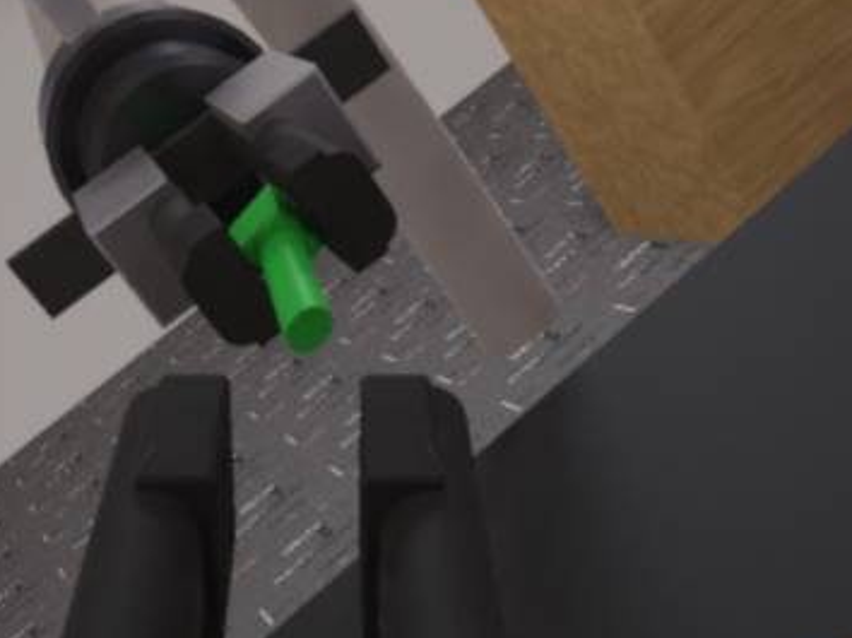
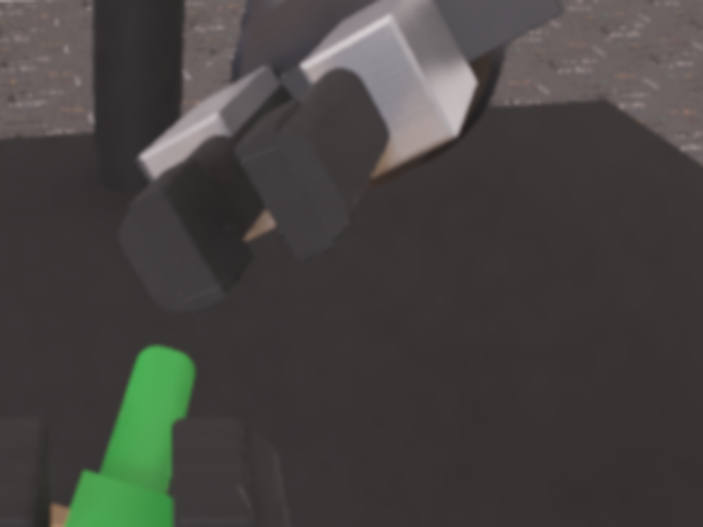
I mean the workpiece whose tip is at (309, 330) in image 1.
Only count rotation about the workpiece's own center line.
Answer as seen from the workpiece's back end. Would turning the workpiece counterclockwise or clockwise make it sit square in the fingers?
Counterclockwise
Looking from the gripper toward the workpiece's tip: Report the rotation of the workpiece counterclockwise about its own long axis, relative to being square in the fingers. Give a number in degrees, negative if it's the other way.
-15
